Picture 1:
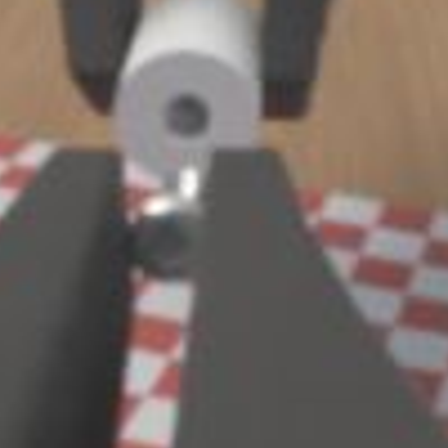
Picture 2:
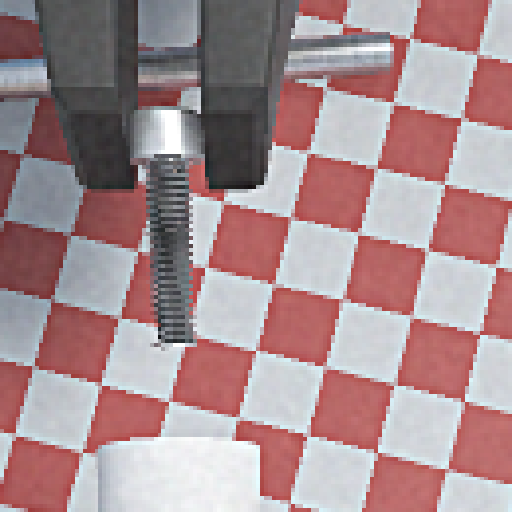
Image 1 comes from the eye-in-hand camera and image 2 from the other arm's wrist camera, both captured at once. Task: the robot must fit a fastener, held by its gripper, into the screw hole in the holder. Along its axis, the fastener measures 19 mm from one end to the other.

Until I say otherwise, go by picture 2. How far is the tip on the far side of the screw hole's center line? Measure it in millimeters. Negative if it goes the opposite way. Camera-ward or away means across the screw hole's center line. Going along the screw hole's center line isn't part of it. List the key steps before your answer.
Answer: Picture 2: tip at (174, 346), screw hole at (178, 449)
Picture 1: tip at (185, 191), screw hole at (186, 119)
Let g be the gap along the axis, d the offset away from picture 2's camera, and s the offset to the right in picture 2
s ≈ -0.2 mm
In picture 2 it looks 8.7 mm out along the axis: 0.99 g - 0.14 d = 8.7
In picture 1 it looks 6.0 mm out along the axis: 0.35 g + 0.9 d + 0.25 s = 6.0
Solving: g = 9.2 mm, d = 3.1 mm
Final answer: 3.1
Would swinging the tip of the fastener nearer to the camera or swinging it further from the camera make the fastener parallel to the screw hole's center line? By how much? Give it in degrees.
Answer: Nearer, 11 deg
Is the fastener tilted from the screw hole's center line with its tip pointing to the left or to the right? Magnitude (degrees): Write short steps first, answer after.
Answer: Tip at (174, 346)
10 mm back along its center line: (169, 223)
If it were straight, that would be at (171, 229)
The difference has a component of 2.2 px to the left
At about 11.99 px/mm, that's 2.2 / 11.99 = 0.2 mm
Its back end leans asin(0.2 / 10) = 1° that way, so its tip points to the right
Final answer: Right, 1 deg
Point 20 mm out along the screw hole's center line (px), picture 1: (169, 208)
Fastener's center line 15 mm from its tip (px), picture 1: (172, 233)
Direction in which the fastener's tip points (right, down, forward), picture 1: [-0.01, -0.23, 0.97]
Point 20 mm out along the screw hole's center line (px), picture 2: (173, 206)
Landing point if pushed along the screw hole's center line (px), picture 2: (176, 455)
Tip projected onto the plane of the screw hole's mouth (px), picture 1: (191, 151)
